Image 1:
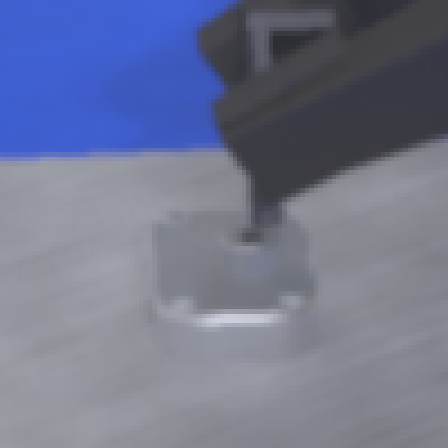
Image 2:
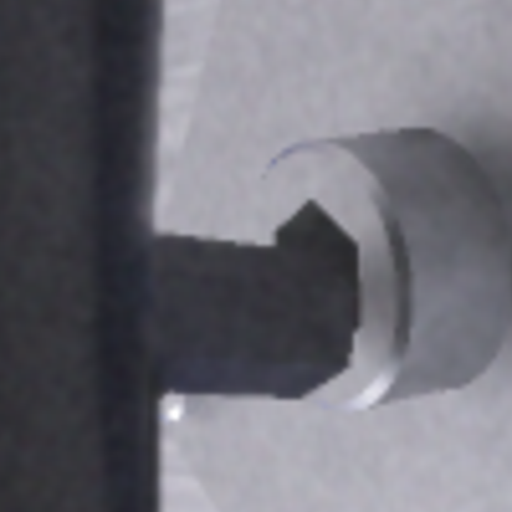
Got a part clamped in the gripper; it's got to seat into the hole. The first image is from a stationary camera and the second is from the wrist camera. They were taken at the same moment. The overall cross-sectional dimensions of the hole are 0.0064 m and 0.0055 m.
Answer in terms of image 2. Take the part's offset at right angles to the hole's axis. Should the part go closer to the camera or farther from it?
Farther
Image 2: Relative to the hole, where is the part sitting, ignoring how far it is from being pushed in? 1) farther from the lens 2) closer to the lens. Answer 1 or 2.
2
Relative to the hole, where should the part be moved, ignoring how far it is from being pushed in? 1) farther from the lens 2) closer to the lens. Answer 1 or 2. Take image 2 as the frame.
1
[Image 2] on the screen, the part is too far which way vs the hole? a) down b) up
a
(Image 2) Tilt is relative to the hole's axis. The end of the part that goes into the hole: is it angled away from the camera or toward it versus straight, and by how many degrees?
Away from the camera, 11°
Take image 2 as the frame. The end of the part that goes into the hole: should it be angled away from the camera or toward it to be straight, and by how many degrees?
Toward the camera, 11°
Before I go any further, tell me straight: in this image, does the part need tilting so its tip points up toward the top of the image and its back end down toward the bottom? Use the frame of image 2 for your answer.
Yes
